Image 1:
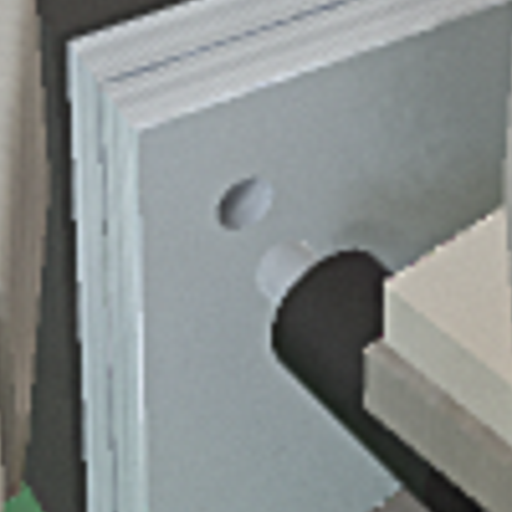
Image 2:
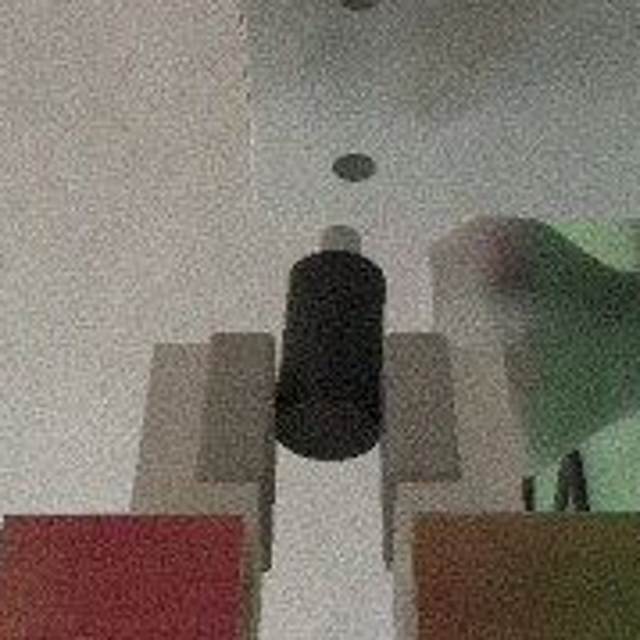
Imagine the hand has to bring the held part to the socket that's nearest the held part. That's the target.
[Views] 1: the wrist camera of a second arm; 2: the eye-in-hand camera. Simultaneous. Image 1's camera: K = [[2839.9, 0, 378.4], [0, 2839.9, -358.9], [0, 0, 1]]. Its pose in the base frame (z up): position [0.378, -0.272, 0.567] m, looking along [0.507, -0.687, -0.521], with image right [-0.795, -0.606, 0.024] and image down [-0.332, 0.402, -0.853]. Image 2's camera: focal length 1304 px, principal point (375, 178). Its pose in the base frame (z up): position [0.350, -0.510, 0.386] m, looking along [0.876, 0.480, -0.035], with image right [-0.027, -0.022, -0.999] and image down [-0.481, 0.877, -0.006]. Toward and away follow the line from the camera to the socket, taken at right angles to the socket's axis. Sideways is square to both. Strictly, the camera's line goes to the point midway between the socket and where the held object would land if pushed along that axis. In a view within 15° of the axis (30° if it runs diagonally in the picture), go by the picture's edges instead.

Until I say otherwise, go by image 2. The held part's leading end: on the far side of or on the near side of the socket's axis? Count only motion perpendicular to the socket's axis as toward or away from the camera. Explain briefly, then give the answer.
Image 2: tip at (340, 239), socket at (354, 167)
Image 1: tip at (281, 265), socket at (245, 203)
Let g be the gap along the axis, d the offset away from image 2's camera, and s the offset to the right in image 2
s ≈ -2.0 mm
In image 2 it looks 9.4 mm out along the axis: 0.78 g + 0.63 d = 9.4
In image 1 it looks -0.7 mm across the axis (right is positive): -0.9 d - 0.44 s = -0.7
Solving: g = 10.6 mm, d = 1.8 mm
Answer: Far side
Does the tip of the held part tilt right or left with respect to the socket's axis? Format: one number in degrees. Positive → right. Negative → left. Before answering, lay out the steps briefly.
Tip at (340, 239)
20 mm back along its center line: (331, 362)
If it were straight, that would be at (340, 372)
The difference has a component of 8.3 px left
At about 8.25 px/mm, that's 8.3 / 8.25 = 1.0 mm
Its rear end leans asin(1.0 / 20) = 3° that way, so its tip points right
Answer: +3
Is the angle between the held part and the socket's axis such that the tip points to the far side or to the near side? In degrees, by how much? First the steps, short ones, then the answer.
If it were straight, the held part would be seen about 54° from end-on
It's seen about 48° from end-on
Its rear end leans 54 - 48 = 6° to the near side, so its tip points to the far side
Answer: 6 degrees to the far side
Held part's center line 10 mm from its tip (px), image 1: (345, 326)
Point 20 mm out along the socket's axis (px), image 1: (349, 340)
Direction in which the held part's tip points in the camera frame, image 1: [-0.59, -0.39, 0.71]
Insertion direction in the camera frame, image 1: [-0.50, -0.46, 0.73]
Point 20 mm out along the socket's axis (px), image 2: (356, 291)
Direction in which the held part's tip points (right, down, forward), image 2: [0.03, -0.71, 0.70]
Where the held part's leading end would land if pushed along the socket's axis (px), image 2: (340, 176)
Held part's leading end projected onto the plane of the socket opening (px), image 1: (227, 194)
